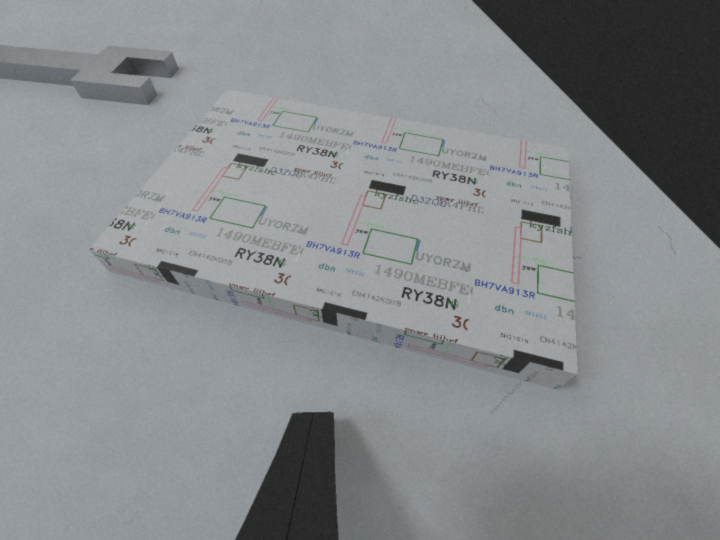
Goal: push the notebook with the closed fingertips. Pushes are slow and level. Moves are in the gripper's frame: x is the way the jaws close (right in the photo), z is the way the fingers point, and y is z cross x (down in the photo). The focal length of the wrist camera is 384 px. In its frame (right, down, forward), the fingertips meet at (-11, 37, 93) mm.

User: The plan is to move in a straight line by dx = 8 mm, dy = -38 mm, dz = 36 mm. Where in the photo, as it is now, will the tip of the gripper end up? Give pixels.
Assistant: (347, 252)

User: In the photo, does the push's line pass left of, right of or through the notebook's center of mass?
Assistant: Through it

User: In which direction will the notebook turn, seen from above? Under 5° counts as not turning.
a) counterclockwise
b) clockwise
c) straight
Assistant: c
